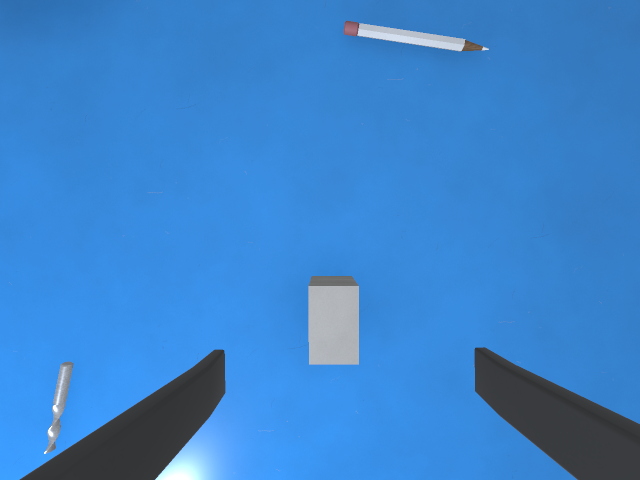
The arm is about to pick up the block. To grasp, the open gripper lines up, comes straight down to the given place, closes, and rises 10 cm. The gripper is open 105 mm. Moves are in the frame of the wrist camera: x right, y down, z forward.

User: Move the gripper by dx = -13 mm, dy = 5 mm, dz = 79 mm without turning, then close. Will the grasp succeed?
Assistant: Yes.
